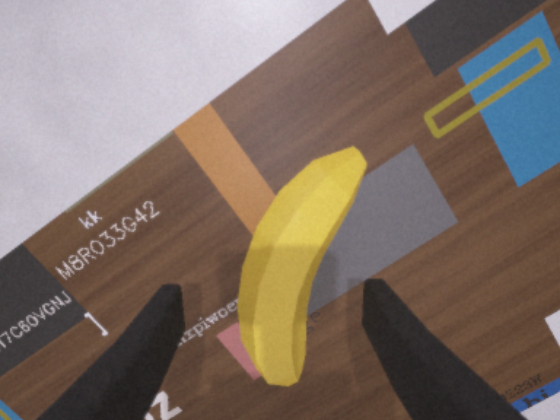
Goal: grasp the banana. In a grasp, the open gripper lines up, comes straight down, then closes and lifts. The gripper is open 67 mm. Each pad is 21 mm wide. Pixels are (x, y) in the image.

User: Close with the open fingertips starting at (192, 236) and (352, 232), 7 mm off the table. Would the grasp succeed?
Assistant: Yes
